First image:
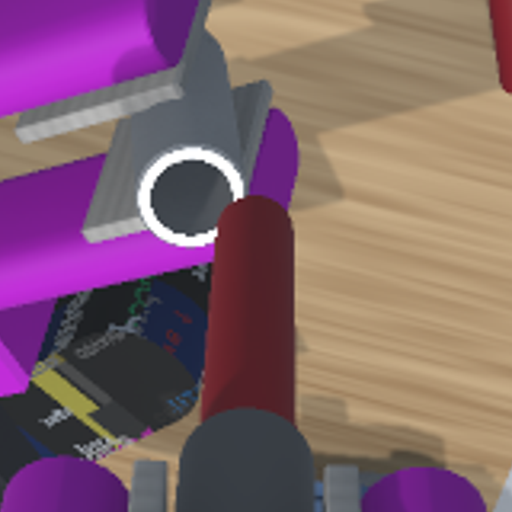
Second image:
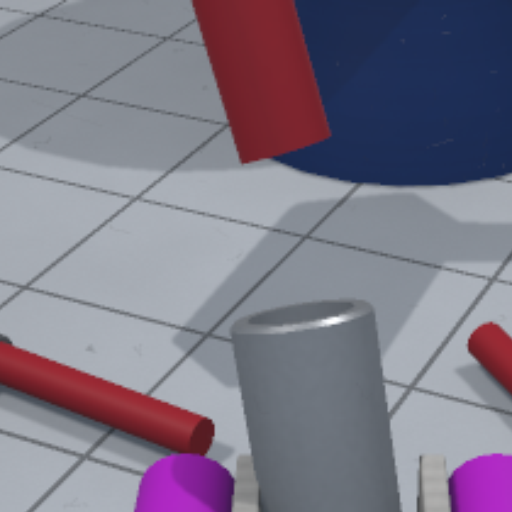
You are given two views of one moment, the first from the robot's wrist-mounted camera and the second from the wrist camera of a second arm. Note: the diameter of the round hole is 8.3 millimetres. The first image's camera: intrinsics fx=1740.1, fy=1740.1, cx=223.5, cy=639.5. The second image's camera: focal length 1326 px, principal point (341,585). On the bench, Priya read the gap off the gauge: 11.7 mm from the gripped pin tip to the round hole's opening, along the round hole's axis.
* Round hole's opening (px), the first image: (191,198)
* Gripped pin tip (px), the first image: (254,232)
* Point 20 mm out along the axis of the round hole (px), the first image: (202,298)
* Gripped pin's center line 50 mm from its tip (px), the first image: (245,497)
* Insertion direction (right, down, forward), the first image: [-0.07, -0.65, 0.76]
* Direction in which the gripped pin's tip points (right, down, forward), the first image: [0.03, -0.56, 0.83]
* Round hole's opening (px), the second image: (300,312)
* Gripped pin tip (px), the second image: (285,149)
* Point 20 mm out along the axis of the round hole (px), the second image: (257,33)
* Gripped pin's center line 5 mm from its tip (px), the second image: (266,83)
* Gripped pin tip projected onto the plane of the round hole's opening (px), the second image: (308,301)
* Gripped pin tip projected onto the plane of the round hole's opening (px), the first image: (245,177)
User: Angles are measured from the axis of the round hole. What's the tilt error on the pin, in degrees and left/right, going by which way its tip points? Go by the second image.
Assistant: 8.0° right
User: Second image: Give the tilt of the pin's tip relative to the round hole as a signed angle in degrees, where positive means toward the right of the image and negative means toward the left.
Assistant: +8.0°
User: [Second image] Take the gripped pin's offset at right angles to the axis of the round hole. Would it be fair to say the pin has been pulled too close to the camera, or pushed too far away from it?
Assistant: pushed
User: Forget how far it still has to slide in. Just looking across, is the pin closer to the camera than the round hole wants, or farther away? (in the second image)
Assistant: farther away
